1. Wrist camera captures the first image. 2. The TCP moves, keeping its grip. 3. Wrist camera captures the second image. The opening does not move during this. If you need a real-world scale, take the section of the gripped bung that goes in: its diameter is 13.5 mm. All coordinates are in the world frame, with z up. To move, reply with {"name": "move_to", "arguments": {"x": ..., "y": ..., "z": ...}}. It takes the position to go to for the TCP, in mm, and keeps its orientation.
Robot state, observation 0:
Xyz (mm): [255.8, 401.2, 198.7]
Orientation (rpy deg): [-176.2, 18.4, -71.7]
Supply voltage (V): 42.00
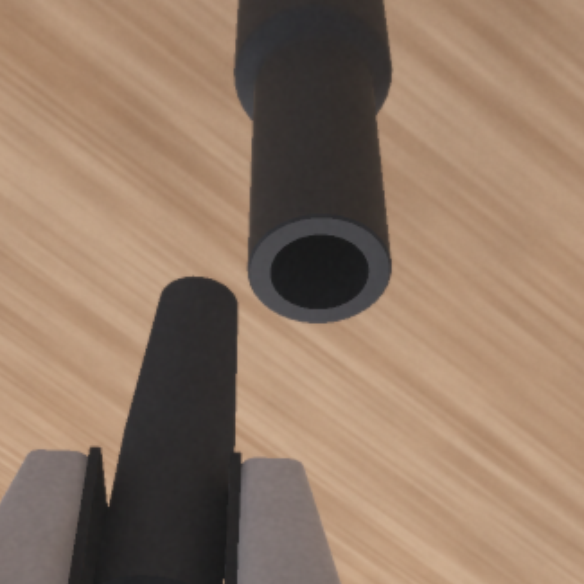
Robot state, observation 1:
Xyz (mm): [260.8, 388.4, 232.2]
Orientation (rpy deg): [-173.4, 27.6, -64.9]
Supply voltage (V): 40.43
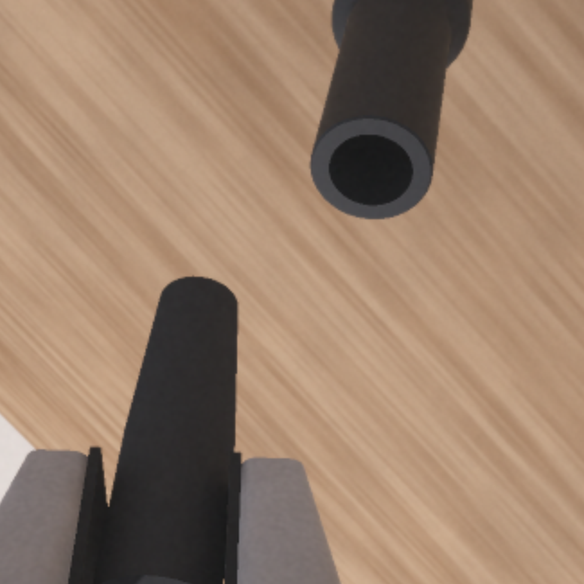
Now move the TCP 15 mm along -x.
{"name": "move_to", "arguments": {"x": 245.8, "y": 388.4, "z": 232.2}}
